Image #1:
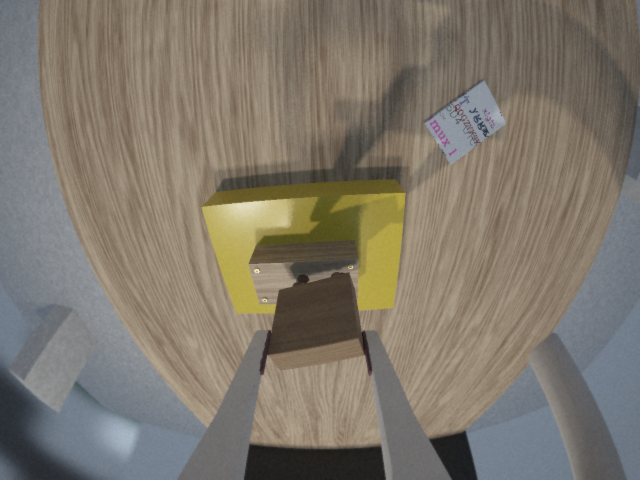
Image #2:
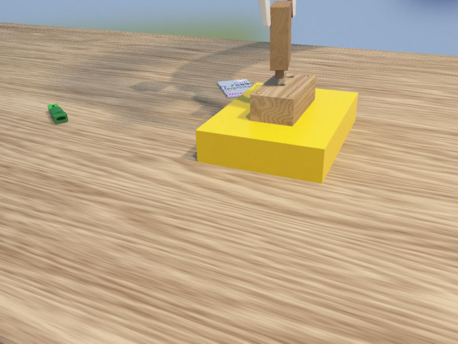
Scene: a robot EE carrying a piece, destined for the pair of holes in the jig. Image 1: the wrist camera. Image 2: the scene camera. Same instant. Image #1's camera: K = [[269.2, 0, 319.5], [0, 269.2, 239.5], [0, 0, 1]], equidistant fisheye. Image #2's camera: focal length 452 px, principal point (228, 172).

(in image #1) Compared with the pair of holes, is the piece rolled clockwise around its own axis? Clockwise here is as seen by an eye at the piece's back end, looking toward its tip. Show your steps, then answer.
Across its tip, its midline runs from (293, 287) to (342, 274)
Matched to the pair of holes, that would run from (291, 282) to (343, 279)
So it's rolled about 14° counterclockwise
Answer: no
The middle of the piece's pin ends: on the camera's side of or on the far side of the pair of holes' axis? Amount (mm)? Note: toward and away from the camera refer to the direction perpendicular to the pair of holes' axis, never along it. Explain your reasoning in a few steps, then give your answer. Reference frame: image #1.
Image #1: tip at (317, 281), pair of holes at (322, 278)
Image #2: tip at (280, 74), pair of holes at (285, 80)
Let g be the gap along the axis, d the offset away from image #1's camera, and s the offset to the right in image #1
s ≈ -3.6 mm
In image #1 it looks 1.5 mm out along the axis: 0.63 g + 0.77 d + 0.01 s = 1.5
In image #2 it looks 5.7 mm out along the axis: 0.96 g - 0.11 d + 0.26 s = 5.7
Solving: g = 6.5 mm, d = -3.3 mm
Answer: camera's side, 3.3 mm
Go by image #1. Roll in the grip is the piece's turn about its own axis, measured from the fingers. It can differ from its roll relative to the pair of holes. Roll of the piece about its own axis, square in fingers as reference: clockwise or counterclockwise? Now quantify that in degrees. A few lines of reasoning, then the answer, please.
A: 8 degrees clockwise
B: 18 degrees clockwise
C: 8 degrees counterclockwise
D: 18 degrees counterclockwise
Across its tip, its midline runs from (293, 287) to (342, 274)
Square in the fingers, that would run from (291, 281) to (343, 281)
So it's rolled about 18° counterclockwise
Answer: D
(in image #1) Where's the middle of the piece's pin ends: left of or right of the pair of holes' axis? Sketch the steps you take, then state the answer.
Tip at (317, 281), pair of holes at (322, 278)
Gap along the axis ≈ 6.5 mm
Pushed straight in, it lands at (317, 275)
Its miss has a component of 5.1 px left
Scale that way ≈ 1.42 px/mm
Offset = 5.1 / 1.42 = 3.6 mm
Answer: left
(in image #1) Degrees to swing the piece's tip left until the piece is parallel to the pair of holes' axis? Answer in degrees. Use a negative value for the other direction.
-1
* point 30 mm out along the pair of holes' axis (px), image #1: (322, 309)
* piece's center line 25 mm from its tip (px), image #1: (316, 306)
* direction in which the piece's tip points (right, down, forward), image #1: [0.00, -0.50, 0.87]
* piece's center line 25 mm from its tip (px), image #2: (280, 47)
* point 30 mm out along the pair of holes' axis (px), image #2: (286, 48)
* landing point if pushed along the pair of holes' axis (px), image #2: (280, 80)
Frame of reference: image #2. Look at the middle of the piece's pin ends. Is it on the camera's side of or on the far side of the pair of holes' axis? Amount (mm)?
camera's side, 2.0 mm
